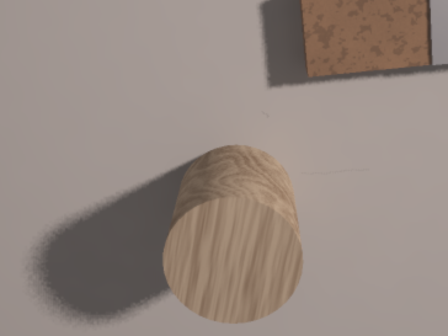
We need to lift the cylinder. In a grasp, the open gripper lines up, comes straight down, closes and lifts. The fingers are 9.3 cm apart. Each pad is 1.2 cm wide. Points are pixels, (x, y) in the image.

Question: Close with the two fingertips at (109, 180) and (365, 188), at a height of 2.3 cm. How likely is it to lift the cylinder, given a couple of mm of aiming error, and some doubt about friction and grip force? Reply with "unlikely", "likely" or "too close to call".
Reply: too close to call
